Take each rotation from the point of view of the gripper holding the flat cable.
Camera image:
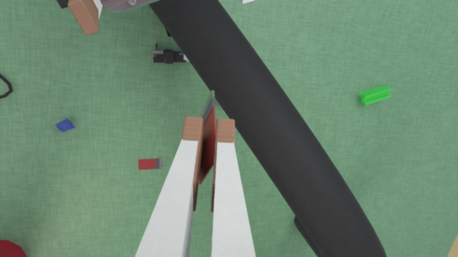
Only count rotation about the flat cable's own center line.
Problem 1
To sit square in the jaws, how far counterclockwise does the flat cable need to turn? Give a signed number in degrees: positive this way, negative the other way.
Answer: 19
